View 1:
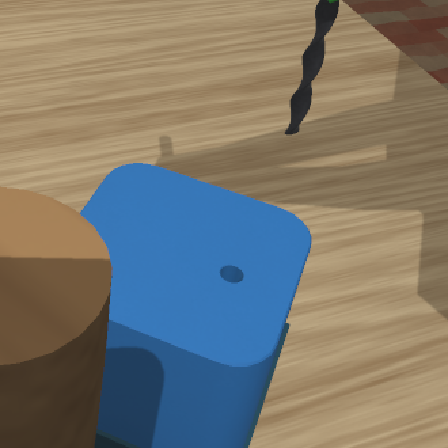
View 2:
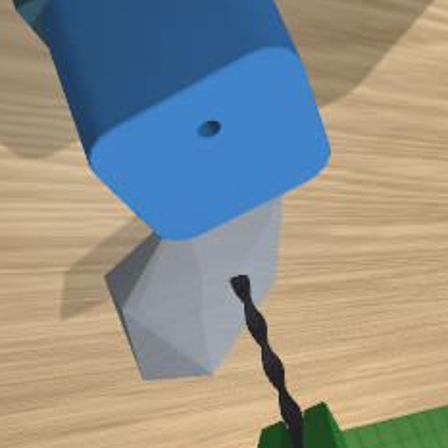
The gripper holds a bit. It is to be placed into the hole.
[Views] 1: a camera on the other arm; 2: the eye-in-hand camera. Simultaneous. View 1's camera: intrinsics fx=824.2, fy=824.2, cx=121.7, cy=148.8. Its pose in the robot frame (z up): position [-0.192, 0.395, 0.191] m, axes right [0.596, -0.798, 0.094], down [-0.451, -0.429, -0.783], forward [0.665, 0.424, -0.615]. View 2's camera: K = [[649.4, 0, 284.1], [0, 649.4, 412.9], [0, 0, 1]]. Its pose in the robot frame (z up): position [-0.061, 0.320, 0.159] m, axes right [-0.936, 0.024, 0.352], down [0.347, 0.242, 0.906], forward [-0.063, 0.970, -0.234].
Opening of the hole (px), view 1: (232, 273)
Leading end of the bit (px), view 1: (292, 131)
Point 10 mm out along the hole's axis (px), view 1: (240, 239)
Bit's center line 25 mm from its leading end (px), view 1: (326, 12)
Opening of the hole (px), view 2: (209, 129)
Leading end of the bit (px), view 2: (238, 277)
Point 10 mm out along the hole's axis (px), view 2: (225, 168)
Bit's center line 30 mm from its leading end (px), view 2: (292, 417)
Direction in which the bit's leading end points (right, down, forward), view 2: [-0.35, -0.91, 0.24]
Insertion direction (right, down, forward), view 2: [-0.35, -0.91, 0.23]
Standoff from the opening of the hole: 35.3 mm
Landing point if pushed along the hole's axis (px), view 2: (181, 131)
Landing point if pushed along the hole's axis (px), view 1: (255, 263)
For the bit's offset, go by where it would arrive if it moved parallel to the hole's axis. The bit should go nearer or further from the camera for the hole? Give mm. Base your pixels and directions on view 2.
Further, 2.9 mm.
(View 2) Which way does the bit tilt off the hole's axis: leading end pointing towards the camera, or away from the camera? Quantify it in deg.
0°
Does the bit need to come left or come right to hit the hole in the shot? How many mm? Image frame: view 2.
Right, 5.6 mm
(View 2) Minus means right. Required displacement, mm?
-5.6 mm
